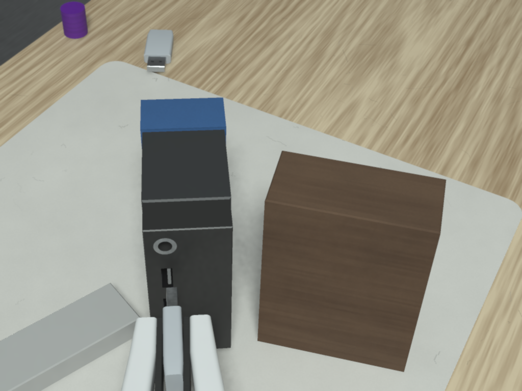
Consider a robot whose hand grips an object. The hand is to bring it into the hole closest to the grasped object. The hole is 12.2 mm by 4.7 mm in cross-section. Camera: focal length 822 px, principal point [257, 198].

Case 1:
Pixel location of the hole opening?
[167, 278]
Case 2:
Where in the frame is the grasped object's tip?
[172, 296]
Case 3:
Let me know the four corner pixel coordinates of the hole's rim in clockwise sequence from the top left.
[160, 268], [172, 268], [173, 287], [162, 287]
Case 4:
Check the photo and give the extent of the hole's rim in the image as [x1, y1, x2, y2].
[160, 268, 173, 287]
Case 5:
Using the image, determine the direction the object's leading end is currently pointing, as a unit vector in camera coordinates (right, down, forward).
[-0.09, -0.69, 0.72]
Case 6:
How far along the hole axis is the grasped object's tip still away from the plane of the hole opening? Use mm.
9.4 mm
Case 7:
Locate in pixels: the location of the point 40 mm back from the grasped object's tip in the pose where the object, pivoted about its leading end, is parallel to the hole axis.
[174, 378]
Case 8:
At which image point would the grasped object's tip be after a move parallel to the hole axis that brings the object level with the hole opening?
[172, 279]
